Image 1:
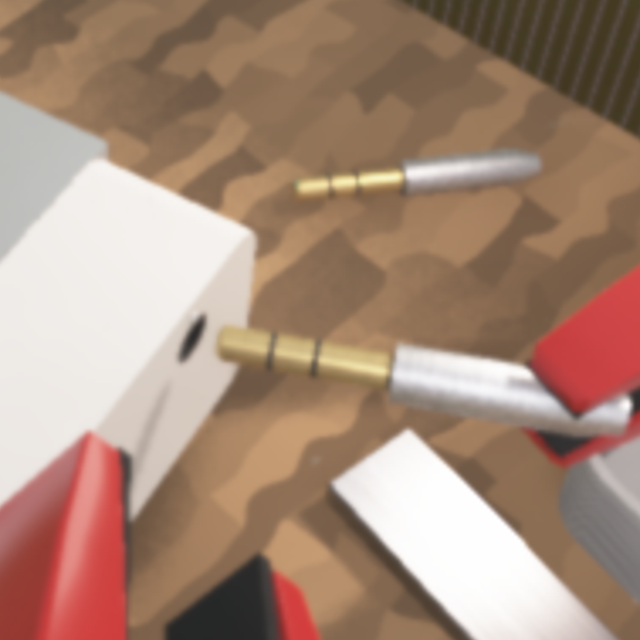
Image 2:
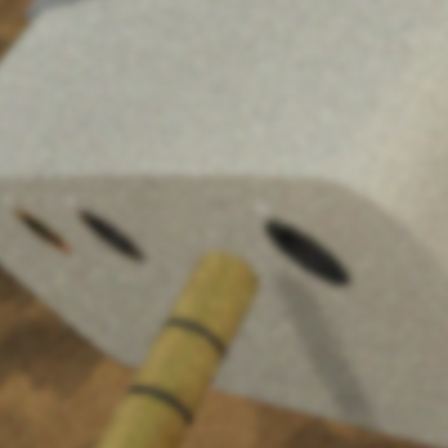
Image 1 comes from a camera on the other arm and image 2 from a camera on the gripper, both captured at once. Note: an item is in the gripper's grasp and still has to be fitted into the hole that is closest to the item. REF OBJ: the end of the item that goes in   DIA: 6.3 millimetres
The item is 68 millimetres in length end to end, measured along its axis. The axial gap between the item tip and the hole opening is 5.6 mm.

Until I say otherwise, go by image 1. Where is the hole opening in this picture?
(192,338)
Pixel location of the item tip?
(217,341)
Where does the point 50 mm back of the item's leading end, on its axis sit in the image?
(513,394)
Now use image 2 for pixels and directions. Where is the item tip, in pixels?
(233,267)
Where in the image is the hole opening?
(307,253)
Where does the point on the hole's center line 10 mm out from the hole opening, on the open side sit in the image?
(247,337)
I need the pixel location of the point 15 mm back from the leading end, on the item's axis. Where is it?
(166,393)
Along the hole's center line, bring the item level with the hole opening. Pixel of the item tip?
(266,220)
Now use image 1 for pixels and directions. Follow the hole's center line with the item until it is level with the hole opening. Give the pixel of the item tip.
(189,327)
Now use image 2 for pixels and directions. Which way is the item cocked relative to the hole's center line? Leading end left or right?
Left
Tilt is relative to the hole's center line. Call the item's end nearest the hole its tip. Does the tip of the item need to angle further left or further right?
Further right
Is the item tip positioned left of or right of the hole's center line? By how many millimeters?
Left, 5 mm
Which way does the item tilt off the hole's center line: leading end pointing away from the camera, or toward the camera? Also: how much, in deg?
Away, 18 deg
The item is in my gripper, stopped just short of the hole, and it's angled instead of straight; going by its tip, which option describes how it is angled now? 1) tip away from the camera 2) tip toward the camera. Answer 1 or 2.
1
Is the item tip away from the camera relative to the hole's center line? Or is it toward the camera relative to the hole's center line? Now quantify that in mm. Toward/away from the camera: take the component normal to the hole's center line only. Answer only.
Toward, 1 mm
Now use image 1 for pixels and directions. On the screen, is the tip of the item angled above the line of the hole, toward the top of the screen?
No
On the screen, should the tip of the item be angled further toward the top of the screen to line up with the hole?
Yes
